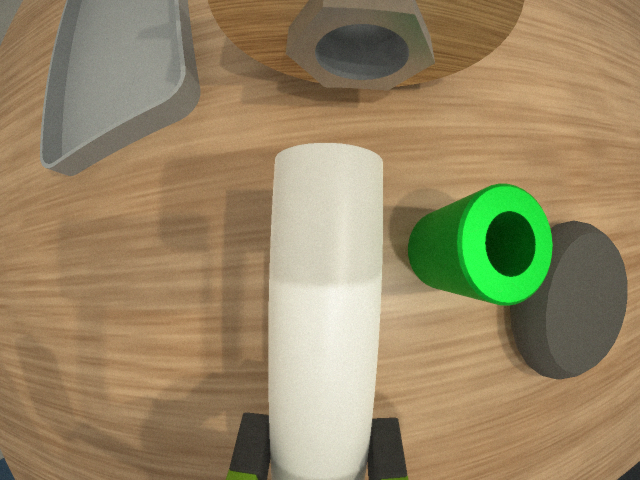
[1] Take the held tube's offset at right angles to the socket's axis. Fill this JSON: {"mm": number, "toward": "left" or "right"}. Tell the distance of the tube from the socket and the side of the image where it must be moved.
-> {"mm": 10.4, "toward": "right"}
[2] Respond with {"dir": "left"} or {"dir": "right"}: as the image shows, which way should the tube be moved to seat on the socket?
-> {"dir": "right"}
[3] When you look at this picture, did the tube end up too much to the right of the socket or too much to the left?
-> left
